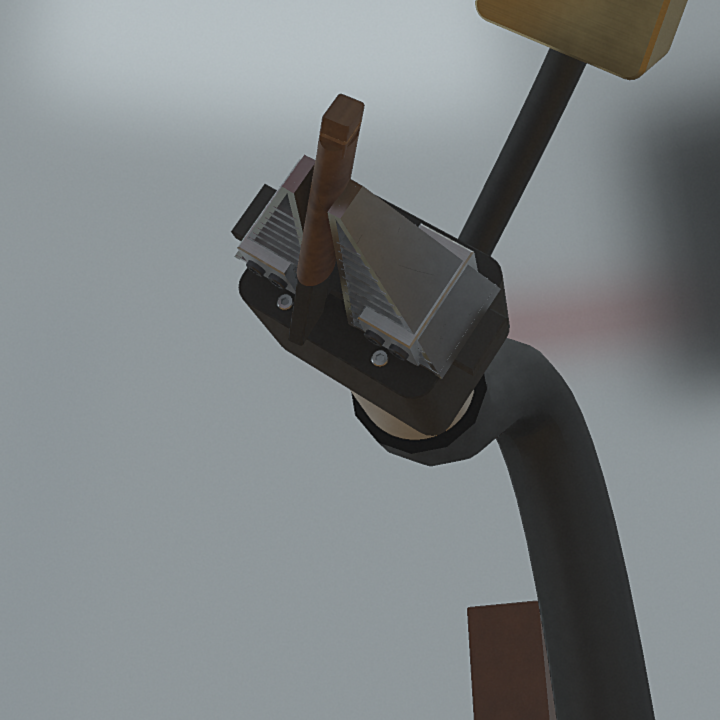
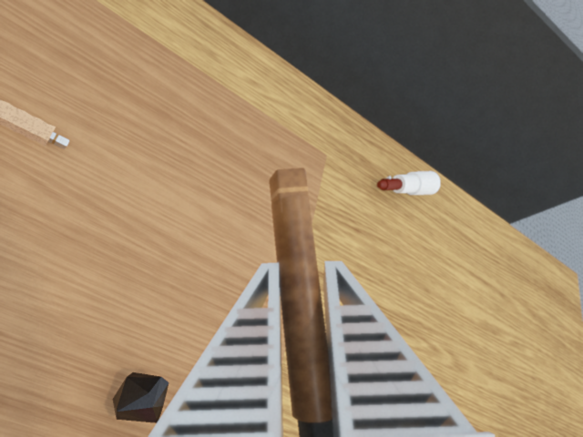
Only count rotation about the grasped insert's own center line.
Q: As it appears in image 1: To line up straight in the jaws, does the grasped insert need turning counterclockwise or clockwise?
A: clockwise
